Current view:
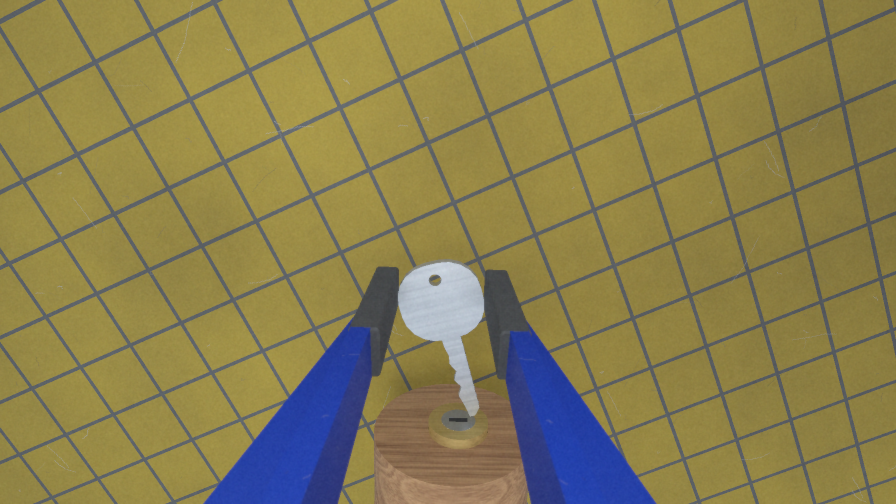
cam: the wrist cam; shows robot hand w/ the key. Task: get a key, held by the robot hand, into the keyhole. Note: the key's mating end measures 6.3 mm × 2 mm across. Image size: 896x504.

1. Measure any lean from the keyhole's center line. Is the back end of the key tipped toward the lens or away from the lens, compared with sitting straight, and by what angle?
Toward the lens, 8°
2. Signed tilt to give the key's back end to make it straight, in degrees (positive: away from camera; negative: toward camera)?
+8°
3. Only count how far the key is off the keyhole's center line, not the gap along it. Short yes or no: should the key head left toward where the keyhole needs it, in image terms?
Yes
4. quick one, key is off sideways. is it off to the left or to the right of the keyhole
to the right
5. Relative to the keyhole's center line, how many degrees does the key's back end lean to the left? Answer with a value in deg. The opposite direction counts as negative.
15
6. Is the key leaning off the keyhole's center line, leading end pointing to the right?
yes
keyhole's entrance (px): (458, 419)
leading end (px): (472, 413)
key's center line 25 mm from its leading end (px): (456, 355)
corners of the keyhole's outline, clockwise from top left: (449, 417), (467, 418), (467, 422), (449, 421)
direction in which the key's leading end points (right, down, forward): [0.24, 0.92, 0.31]
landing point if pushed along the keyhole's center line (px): (471, 420)
